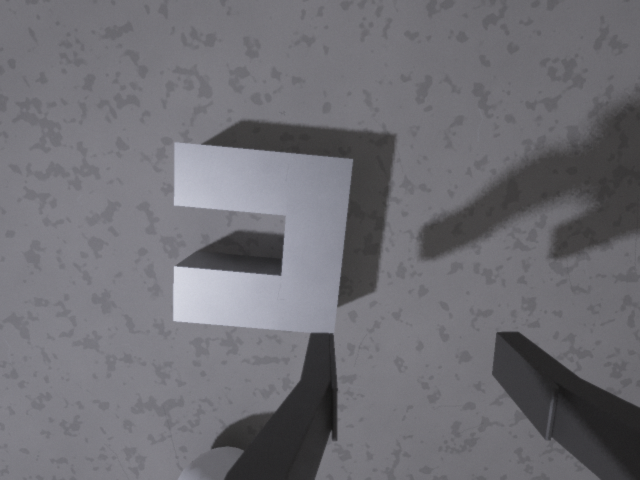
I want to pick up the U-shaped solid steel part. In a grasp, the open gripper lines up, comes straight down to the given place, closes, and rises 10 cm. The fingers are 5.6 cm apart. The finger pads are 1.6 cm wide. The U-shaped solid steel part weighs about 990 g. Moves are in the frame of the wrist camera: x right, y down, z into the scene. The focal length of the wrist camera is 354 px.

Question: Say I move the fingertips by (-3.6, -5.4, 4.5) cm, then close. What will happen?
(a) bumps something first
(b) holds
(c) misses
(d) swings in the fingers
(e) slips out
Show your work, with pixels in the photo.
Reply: Open fingertips: (253, 209) and (371, 208)
Their height above the table: 0.9 cm
Way in: a finger hits the U-shaped solid steel part at (242, 211).
Answer: a

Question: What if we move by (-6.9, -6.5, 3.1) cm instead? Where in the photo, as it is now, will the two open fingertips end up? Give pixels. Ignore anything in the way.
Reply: (174, 182) and (302, 182)

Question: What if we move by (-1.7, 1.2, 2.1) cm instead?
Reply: (289, 366) and (426, 366)

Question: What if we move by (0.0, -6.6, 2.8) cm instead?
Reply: (331, 178) and (461, 177)

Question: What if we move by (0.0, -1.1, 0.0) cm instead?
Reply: (333, 322) and (493, 322)
